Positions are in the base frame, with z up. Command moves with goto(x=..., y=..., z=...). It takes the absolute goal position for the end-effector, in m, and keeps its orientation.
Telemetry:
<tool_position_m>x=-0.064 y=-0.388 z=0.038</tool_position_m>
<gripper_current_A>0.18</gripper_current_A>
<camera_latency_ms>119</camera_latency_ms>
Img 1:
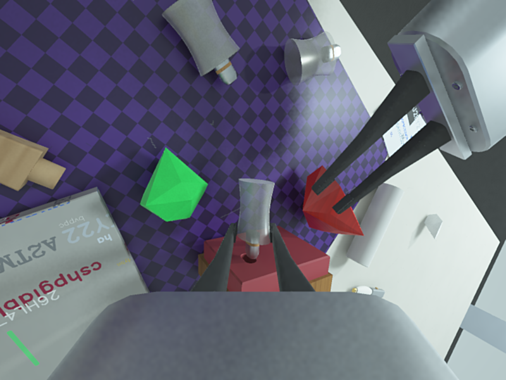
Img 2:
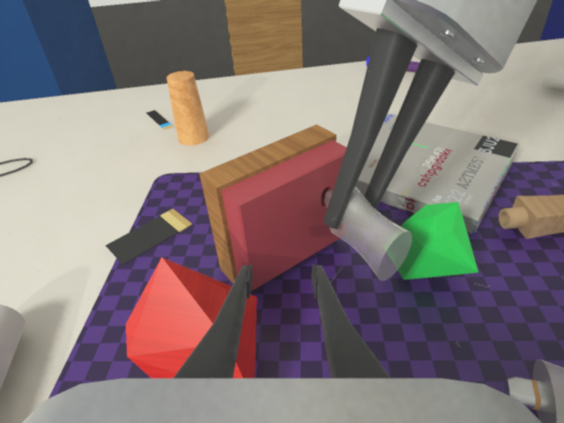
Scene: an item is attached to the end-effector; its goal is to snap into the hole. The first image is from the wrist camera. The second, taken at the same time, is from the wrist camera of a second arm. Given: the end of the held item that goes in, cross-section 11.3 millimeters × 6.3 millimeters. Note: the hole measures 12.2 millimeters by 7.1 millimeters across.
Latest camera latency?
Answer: 119 ms
